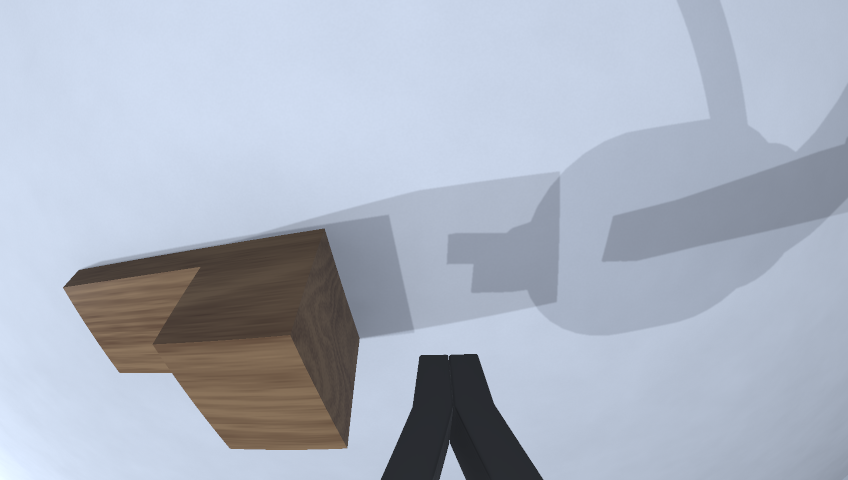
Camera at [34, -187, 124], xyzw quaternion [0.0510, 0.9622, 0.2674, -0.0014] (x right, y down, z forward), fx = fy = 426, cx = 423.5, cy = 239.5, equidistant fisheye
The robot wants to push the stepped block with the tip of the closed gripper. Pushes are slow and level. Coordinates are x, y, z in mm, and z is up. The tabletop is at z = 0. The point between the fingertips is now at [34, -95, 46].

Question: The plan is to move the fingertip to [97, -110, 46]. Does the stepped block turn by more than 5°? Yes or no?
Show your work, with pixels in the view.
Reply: The push goes from [447, 377] to [219, 352].
In the view, it goes mostly left.
The center of mass is at [228, 334]. Projected to the push's height, it's at [204, 389].
The push's line passes above the center of mass.
Pushing left, above the center of mass, turns it counterclockwise.
Answer: Yes

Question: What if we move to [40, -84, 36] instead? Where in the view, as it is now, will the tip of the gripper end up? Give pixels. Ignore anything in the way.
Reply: [427, 378]

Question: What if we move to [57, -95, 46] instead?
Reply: [368, 383]
